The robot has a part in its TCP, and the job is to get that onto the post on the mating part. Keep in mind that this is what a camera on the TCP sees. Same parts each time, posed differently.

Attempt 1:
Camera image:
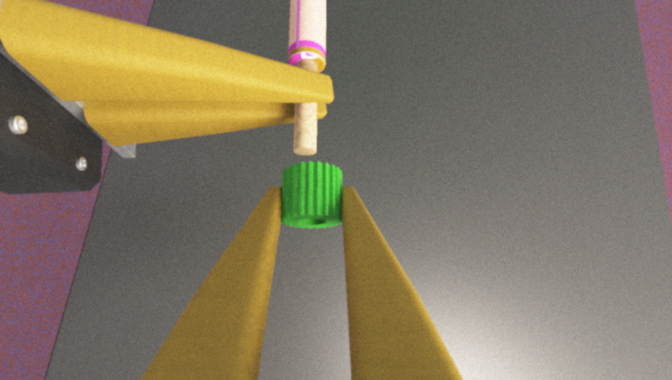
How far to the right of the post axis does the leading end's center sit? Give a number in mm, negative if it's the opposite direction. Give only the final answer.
+3.2

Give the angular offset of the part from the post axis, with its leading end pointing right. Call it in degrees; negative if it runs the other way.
0

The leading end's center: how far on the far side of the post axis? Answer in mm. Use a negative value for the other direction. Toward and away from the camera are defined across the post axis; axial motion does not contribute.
+0.2

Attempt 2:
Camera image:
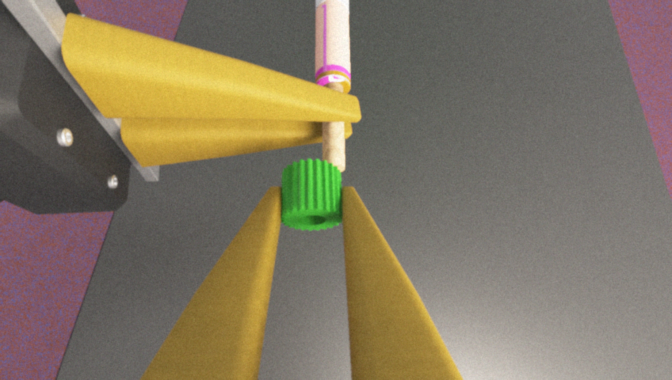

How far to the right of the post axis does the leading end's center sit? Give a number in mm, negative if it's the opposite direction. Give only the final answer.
-8.8

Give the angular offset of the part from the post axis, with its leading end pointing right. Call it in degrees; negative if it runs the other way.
-2

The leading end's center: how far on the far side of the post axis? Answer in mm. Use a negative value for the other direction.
-0.5

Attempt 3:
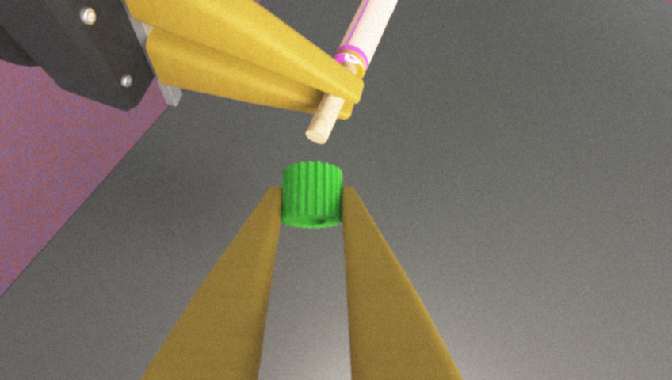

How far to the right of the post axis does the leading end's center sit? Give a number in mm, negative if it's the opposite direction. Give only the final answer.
+4.8

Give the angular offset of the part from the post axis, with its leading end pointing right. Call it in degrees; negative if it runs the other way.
-22

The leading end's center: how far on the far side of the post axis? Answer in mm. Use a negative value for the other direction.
-1.7

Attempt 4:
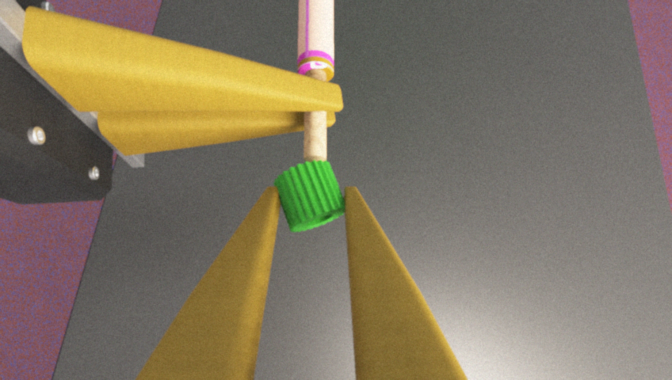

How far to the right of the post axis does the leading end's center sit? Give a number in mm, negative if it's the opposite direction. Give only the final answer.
-5.1

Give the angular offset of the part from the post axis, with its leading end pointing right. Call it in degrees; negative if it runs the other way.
-21

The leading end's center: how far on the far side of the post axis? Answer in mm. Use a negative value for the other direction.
-1.3

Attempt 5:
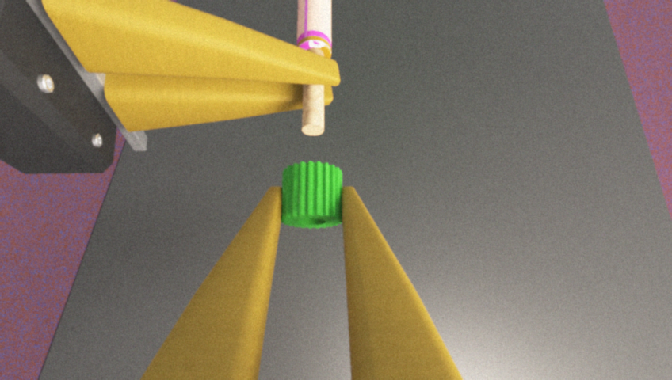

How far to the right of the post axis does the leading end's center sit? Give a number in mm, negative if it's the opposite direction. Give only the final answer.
0.0

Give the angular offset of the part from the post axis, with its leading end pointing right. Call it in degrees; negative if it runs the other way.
0

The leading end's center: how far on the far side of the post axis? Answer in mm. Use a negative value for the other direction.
0.0

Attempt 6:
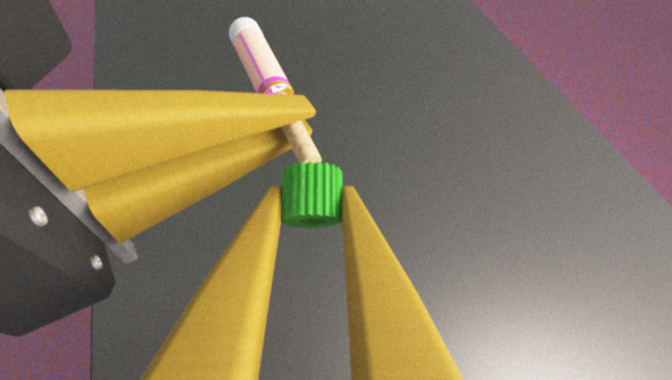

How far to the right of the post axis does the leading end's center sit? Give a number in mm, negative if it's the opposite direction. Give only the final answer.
-1.5

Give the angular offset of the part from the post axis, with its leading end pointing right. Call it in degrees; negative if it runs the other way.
+26

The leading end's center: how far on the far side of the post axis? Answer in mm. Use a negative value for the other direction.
-3.6

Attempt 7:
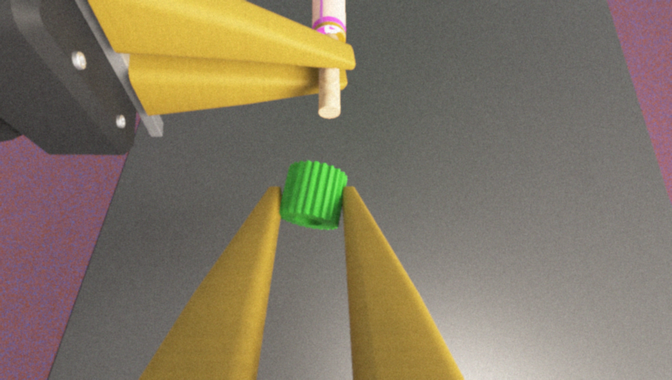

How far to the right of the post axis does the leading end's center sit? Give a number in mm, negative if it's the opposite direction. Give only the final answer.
-4.6

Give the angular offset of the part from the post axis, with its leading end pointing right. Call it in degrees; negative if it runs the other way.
+11

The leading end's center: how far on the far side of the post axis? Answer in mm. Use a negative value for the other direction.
-0.6

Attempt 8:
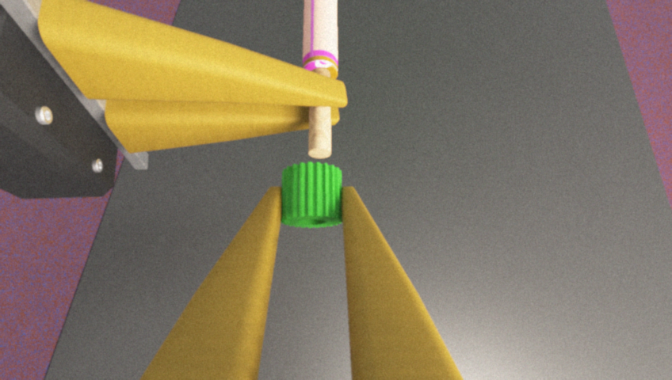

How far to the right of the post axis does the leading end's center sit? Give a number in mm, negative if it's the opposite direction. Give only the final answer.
-3.0

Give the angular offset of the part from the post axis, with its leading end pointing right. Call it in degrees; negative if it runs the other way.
-1

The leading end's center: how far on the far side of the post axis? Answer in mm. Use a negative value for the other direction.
+0.2
